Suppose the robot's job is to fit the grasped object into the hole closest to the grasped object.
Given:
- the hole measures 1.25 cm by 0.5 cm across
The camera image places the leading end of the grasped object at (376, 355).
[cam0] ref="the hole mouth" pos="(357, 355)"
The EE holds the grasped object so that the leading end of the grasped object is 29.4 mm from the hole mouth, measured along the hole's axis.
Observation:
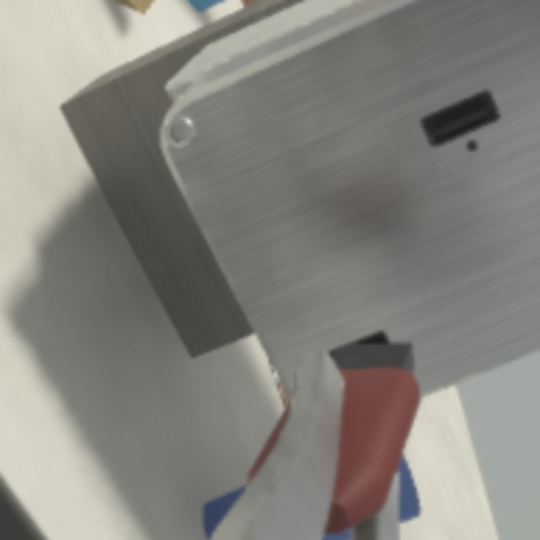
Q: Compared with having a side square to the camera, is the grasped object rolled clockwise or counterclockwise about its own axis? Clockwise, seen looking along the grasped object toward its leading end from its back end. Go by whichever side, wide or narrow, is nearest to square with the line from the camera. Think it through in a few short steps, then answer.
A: Across its leading end, its midline runs from (340, 356) to (413, 354)
Square to the camera, that would run from (342, 340) to (411, 371)
So it's rolled about 29° counterclockwise
=> counterclockwise
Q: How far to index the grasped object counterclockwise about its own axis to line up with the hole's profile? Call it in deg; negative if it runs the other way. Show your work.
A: Across its leading end, its midline runs from (340, 356) to (413, 354)
Matched to the hole, that would run from (343, 366) to (411, 345)
So it's rolled about 17° clockwise
=> 17
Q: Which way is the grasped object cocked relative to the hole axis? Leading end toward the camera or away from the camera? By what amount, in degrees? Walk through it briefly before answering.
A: If it were straight, the grasped object would be seen about 26° from end-on
It's seen about 29° from end-on
Its back end leans 29 - 26 = 3° away from the camera, so its leading end points toward the camera
=> 3° toward
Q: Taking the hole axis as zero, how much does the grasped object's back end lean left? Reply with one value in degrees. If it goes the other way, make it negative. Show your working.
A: Leading end at (376, 355)
20 mm back along its center line: (348, 418)
If it were straight, that would be at (376, 416)
The difference has a component of 27.7 px left
At about 7.04 px/mm, that's 27.7 / 7.04 = 3.9 mm
Its back end leans asin(3.9 / 20) = 11° that way, so its leading end points right
=> 11
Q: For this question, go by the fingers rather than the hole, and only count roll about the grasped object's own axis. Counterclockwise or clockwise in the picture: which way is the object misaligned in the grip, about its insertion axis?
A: clockwise
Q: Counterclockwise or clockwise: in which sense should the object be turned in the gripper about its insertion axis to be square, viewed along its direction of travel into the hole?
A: Counterclockwise
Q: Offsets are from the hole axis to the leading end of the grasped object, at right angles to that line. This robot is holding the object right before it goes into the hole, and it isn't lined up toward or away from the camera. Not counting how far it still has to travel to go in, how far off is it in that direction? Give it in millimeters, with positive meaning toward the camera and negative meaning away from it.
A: +14.1 mm
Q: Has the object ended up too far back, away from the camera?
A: No
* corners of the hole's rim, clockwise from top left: (322, 356), (382, 332), (393, 354), (333, 377)
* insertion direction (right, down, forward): [0.01, -0.24, 0.97]
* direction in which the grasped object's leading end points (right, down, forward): [0.21, -0.26, 0.94]
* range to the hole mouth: 20.3 cm
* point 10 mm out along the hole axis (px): (356, 379)
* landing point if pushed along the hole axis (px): (377, 287)
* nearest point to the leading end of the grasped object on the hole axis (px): (353, 431)
